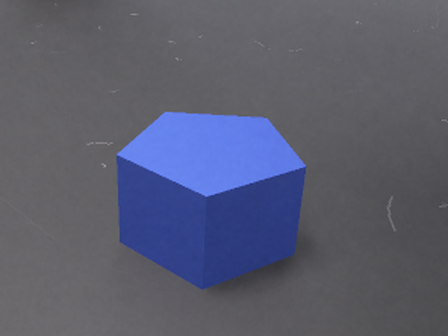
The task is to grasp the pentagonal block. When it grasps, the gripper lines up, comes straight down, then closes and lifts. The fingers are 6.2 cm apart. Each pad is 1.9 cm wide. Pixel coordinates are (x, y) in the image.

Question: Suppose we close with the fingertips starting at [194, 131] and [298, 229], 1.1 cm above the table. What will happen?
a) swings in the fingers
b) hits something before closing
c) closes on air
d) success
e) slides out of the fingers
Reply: d
